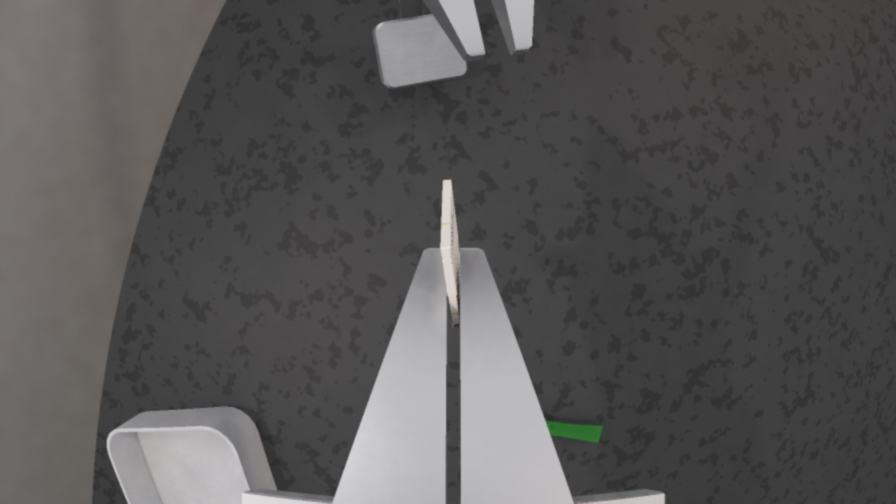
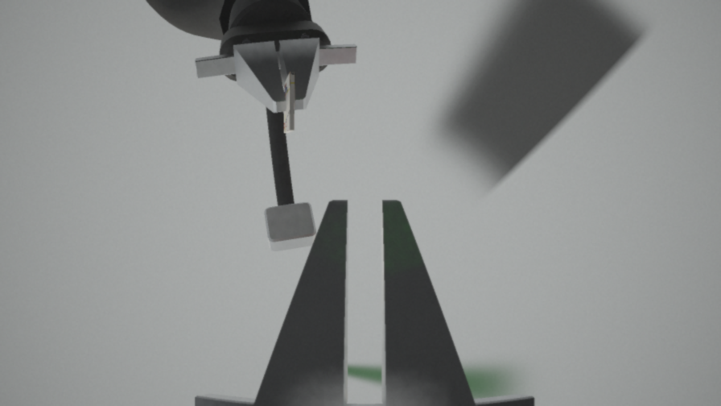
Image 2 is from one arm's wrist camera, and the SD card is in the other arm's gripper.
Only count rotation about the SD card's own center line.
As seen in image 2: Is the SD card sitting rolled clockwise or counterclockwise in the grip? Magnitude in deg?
6.1° clockwise
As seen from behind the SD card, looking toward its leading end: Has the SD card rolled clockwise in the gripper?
no
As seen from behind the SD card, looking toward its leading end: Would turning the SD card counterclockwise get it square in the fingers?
no
